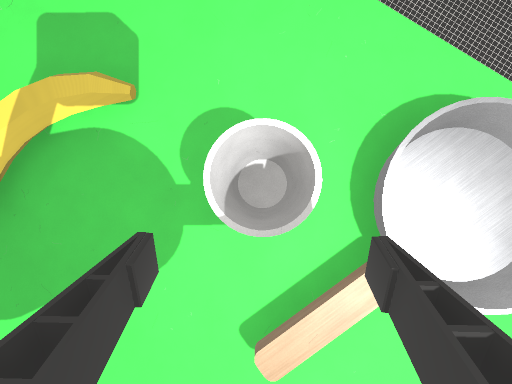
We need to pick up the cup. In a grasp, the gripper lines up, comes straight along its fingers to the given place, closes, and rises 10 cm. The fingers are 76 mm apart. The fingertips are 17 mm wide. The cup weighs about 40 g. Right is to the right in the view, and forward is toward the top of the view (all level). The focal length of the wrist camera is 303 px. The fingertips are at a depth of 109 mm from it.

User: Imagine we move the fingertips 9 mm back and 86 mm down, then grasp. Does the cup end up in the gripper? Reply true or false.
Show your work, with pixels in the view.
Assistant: Open fingertips: (202, 242) and (320, 244)
Their height above the table: 33 mm
Way in: clear.
Between the pads: nothing. They close 6 mm to the side of it.
Answer: false
